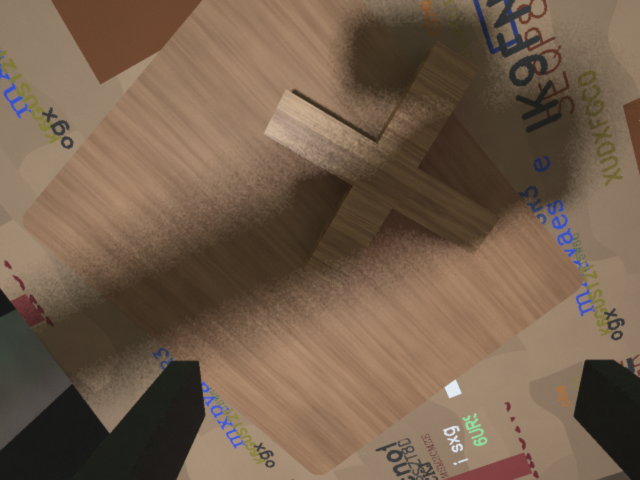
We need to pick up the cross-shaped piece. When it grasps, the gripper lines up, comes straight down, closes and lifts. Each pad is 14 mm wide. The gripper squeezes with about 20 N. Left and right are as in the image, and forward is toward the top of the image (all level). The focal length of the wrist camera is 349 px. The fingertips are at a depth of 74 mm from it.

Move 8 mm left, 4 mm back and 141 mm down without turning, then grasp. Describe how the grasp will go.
It's held firmly, and lifts cleanly.

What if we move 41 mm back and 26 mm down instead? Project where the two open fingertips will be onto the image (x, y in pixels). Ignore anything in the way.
(242, 444) and (495, 444)

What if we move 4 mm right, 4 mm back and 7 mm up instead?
(211, 433) and (621, 434)
